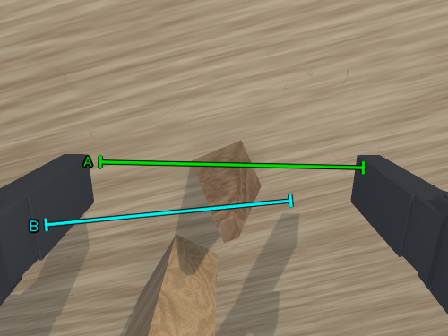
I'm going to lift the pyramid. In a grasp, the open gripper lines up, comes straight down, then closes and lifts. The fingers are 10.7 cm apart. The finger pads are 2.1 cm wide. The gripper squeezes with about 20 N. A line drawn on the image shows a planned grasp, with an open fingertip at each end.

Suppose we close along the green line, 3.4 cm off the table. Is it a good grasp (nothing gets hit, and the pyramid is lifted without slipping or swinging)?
No.
